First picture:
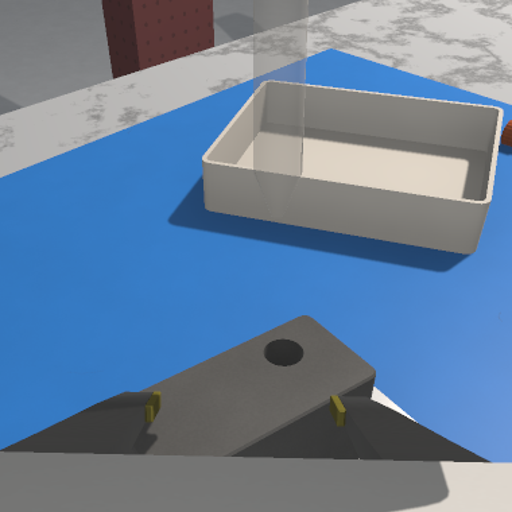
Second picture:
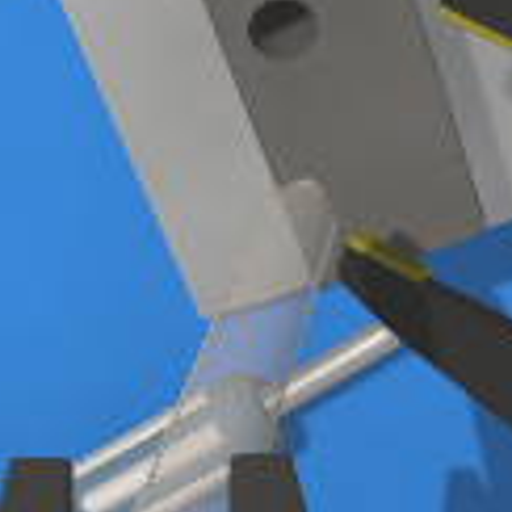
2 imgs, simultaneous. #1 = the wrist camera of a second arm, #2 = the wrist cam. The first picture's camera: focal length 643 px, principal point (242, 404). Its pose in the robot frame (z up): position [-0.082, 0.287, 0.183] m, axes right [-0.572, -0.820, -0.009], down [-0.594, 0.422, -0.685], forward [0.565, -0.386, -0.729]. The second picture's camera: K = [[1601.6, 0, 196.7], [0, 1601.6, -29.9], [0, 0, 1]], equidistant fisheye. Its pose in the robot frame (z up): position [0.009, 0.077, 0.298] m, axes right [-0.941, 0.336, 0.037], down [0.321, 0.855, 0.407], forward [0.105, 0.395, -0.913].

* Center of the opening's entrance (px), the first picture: (283, 352)
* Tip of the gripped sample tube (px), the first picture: (277, 216)
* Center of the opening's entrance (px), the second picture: (283, 29)
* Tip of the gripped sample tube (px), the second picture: (309, 187)
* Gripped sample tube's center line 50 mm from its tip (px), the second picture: (240, 378)
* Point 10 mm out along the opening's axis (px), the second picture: (288, 56)
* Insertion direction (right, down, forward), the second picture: [-0.04, -0.41, 0.91]
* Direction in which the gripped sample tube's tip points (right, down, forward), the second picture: [0.22, -0.33, 0.92]
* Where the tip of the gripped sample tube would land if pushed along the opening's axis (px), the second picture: (282, 47)
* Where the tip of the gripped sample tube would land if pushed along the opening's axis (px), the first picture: (272, 354)

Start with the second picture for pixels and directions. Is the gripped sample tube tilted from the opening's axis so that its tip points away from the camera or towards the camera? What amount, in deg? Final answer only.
Away, 7 degrees

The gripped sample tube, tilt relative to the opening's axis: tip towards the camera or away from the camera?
Away

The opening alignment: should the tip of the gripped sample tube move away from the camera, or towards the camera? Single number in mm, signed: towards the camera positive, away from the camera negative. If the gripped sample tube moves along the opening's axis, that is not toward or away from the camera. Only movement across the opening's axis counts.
3.4

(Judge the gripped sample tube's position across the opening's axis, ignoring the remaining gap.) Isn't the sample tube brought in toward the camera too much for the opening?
No

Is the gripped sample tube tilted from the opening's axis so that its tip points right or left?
Right
